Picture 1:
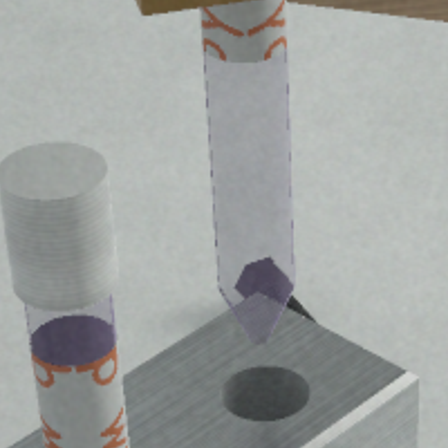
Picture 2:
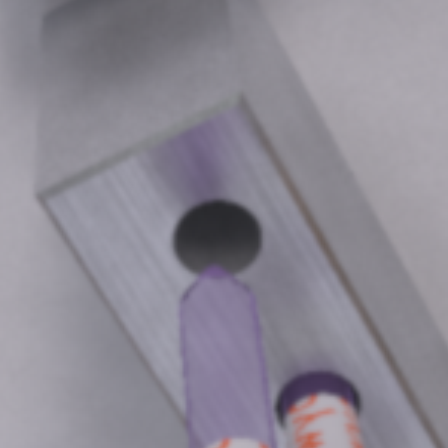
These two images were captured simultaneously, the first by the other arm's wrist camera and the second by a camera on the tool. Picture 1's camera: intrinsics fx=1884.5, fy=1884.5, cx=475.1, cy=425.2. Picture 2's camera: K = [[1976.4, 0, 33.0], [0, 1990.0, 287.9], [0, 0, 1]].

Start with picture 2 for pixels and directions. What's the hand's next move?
Move the held vial 0.8 mm right. Then push it straight in.
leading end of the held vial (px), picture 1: (259, 338)
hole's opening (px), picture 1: (265, 393)
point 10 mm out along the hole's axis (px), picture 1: (261, 323)
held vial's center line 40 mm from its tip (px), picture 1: (243, 18)
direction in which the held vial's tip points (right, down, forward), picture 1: [-0.03, 0.77, 0.64]
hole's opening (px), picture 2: (217, 239)
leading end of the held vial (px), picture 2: (213, 273)
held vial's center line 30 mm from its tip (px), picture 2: (231, 430)
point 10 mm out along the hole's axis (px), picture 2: (222, 285)
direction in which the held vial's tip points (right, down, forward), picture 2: [0.02, -0.52, 0.86]
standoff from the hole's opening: 7.3 mm
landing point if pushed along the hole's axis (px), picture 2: (210, 241)
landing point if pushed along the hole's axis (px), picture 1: (261, 389)
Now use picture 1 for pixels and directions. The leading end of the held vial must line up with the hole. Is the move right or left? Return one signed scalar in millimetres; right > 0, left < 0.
0.4
